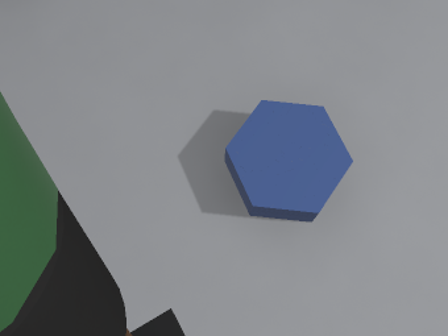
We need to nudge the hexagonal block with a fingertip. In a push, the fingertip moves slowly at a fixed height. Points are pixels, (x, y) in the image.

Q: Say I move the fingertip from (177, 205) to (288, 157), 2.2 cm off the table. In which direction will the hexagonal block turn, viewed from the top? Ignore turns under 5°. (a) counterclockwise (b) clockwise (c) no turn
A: c
